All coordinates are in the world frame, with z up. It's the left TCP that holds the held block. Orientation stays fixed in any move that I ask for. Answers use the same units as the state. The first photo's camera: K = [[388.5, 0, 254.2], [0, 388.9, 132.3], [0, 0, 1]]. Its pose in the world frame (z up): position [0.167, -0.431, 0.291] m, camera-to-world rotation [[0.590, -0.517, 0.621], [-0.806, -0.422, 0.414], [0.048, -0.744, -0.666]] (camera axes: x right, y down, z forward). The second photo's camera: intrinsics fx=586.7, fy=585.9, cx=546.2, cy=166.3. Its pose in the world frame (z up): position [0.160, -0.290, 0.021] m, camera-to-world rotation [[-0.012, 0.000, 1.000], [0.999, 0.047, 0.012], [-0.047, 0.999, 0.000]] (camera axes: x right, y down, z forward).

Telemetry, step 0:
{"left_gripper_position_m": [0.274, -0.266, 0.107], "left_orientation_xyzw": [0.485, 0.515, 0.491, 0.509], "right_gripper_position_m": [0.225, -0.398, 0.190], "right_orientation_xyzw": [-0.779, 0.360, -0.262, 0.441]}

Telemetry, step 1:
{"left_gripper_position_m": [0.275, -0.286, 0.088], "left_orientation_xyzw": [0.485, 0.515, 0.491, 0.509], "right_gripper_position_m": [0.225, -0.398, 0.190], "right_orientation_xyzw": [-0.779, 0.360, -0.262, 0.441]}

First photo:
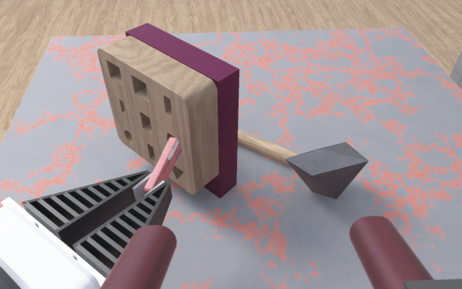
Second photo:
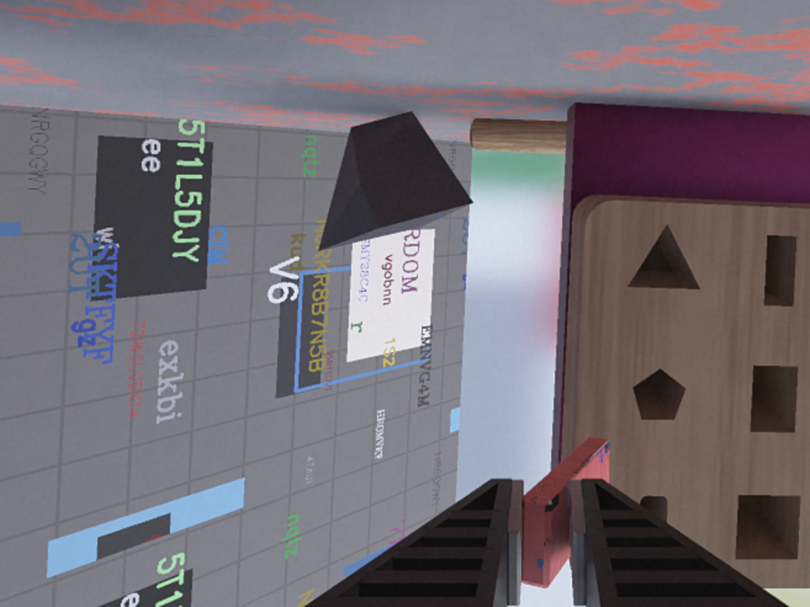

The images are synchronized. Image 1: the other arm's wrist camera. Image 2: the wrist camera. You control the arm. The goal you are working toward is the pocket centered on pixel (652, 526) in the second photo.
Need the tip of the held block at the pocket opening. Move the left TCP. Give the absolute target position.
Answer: [0.285, -0.270, 0.108]

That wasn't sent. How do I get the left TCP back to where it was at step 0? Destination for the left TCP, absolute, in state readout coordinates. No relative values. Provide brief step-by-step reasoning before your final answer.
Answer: Now at [0.275, -0.286, 0.088]
Move by [-0.001, 0.020, 0.019]
x: 0.275 - 0.001 = 0.274
y: -0.286 + 0.020 = -0.266
z: 0.088 + 0.019 = 0.107
Answer: [0.274, -0.266, 0.107]

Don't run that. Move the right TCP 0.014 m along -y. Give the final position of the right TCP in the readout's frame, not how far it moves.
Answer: [0.225, -0.412, 0.190]
